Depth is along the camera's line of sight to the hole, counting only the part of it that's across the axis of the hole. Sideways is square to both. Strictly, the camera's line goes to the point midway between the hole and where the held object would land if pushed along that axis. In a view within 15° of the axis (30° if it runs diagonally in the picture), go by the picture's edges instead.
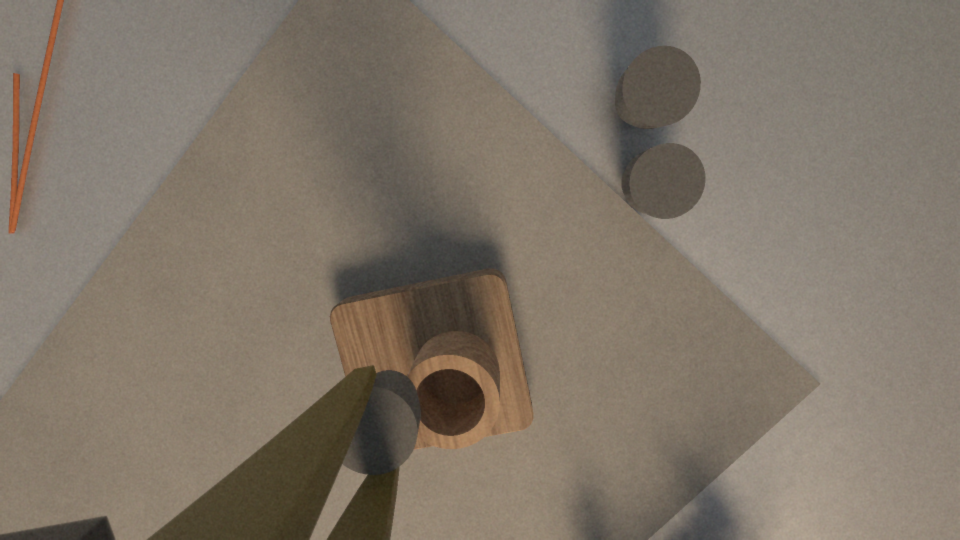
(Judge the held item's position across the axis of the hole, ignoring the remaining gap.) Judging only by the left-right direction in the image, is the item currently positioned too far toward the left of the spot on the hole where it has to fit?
Yes

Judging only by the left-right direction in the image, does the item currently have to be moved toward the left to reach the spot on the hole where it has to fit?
No

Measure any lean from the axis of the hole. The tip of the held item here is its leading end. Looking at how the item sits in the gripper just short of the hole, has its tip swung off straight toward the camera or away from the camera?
Its tip has swung 4° away from the camera.
